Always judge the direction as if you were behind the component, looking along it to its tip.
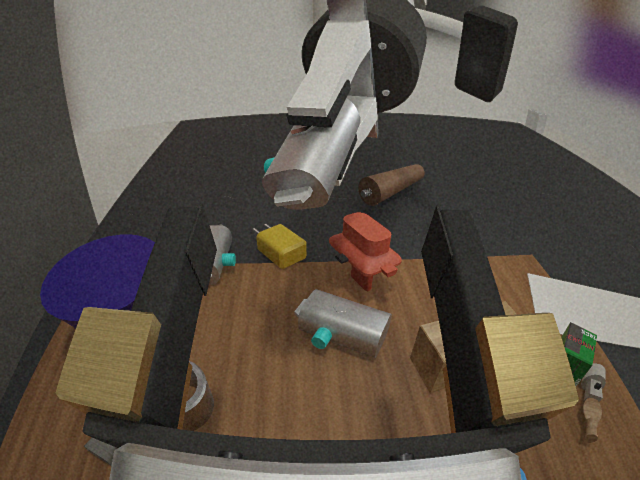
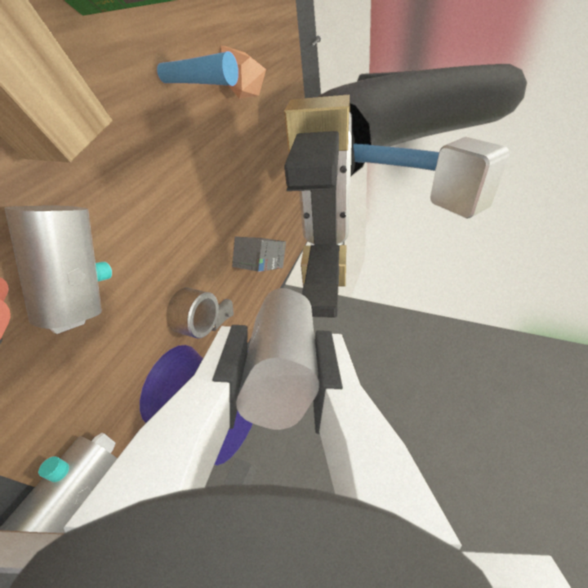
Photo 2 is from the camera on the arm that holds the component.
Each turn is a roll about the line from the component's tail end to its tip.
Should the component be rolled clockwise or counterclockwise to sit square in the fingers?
Counterclockwise

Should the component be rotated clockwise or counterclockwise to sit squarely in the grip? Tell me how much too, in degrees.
Counterclockwise, 21 degrees
